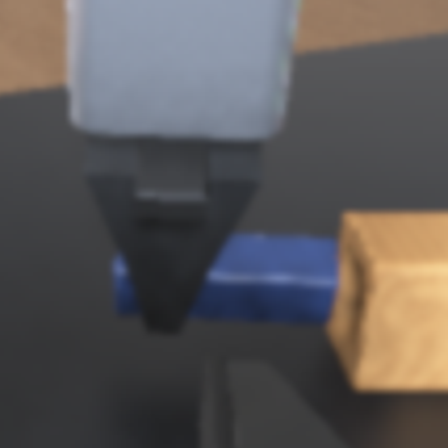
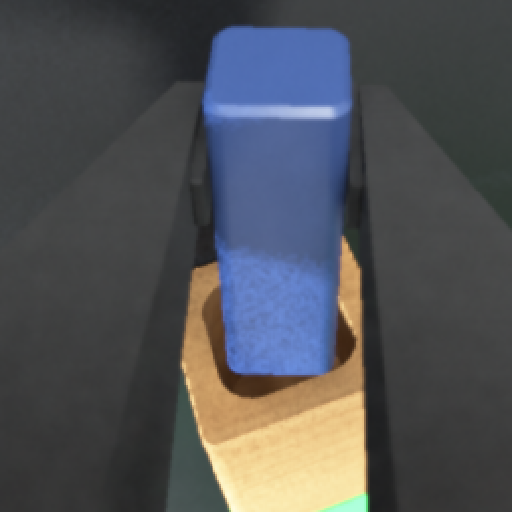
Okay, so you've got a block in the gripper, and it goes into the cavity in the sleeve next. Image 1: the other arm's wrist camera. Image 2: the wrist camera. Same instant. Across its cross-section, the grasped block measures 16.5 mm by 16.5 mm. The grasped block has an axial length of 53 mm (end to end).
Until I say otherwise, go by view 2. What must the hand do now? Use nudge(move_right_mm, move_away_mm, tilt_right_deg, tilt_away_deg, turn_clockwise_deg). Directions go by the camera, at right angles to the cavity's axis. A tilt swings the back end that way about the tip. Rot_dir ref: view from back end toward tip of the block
nudge(-0.6, 4.7, -7, -1, -20)
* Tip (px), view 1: [333, 282]
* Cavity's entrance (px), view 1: [350, 299]
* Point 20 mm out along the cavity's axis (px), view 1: [270, 299]
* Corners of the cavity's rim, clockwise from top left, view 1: [346, 237], [368, 277], [354, 364], [333, 320]
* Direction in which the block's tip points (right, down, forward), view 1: [1.00, 0.06, -0.06]
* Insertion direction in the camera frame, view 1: [1.00, 0.00, 0.05]
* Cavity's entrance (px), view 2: [277, 323]
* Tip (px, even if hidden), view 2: [282, 331]
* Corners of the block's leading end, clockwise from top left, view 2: [239, 292], [328, 294], [328, 373], [232, 371]
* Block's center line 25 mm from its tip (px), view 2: [281, 227]
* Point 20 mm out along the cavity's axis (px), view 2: [260, 251]
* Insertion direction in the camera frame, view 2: [0.10, 0.70, 0.71]
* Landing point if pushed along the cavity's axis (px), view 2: [285, 347]
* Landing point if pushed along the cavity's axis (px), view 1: [352, 282]
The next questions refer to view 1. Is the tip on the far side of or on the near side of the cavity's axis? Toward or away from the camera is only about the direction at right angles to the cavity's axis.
Near side
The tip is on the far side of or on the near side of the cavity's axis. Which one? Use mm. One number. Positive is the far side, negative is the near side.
-2.0
